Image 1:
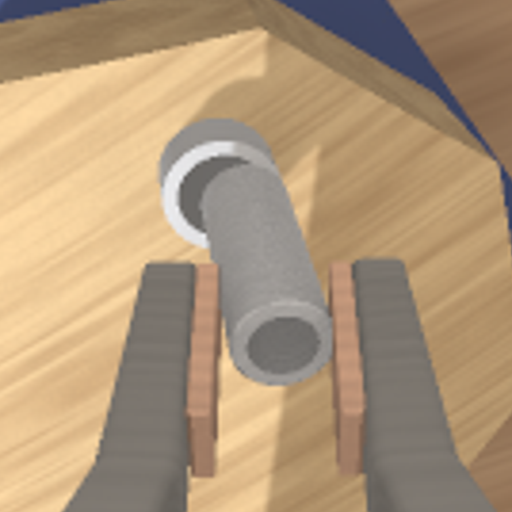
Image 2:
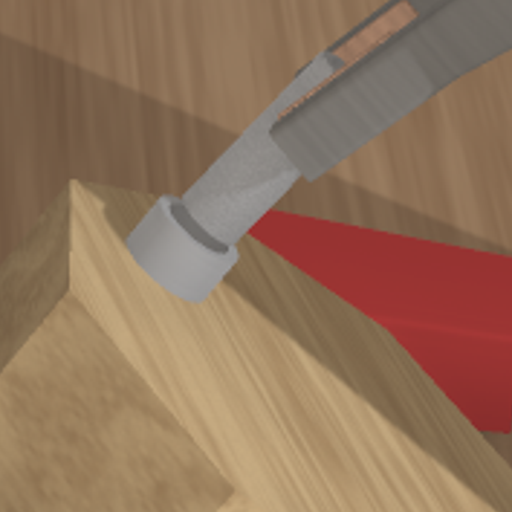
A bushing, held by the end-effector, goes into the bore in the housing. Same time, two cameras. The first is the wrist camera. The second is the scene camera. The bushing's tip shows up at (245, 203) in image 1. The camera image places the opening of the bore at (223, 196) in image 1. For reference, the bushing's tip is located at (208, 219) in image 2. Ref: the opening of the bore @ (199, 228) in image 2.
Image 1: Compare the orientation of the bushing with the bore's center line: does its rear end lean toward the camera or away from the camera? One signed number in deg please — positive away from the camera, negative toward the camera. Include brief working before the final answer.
If it were straight, the bushing would be seen about 25° from end-on
It's seen about 29° from end-on
Its rear end leans 29 - 25 = 4° away from the camera, so its leading end points toward the camera
Final answer: 4
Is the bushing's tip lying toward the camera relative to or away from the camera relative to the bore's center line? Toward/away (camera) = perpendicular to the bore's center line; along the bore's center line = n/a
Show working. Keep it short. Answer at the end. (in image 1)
Image 1: leading end at (245, 203), bore at (223, 196)
Image 2: leading end at (208, 219), bore at (199, 228)
Let g be the gap along the axis, d the offset away from image 1's camera, and s the offset to the right in image 1
s ≈ 2.3 mm
In image 1 it looks 1.5 mm out along the axis: 0.42 g + 0.91 d - 0.02 s = 1.5
In image 2 it looks 2.0 mm out along the axis: 0.95 g + 0.1 d + 0.29 s = 2.0
Solving: g = 1.3 mm, d = 1.1 mm
Final answer: Away
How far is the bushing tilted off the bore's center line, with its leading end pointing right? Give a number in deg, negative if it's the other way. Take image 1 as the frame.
1
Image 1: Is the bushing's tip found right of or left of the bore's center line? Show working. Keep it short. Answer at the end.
Leading end at (245, 203), bore at (223, 196)
Gap along the axis ≈ 1.2 mm
Pushed straight in, it lands at (243, 199)
Its miss has a component of 18.9 px right
Scale that way ≈ 8.07 px/mm
Offset = 18.9 / 8.07 = 2.3 mm
Final answer: Right
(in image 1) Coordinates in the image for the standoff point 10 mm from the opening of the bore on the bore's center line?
(232, 230)
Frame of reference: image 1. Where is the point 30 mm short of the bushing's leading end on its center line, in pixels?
(281, 337)
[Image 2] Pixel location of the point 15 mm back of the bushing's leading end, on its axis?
(274, 151)
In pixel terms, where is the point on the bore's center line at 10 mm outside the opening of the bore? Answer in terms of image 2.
(239, 179)
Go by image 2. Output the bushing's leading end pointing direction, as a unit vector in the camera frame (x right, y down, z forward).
[-0.67, 0.70, 0.25]
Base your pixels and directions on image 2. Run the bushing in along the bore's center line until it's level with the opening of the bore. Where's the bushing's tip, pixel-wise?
(203, 225)
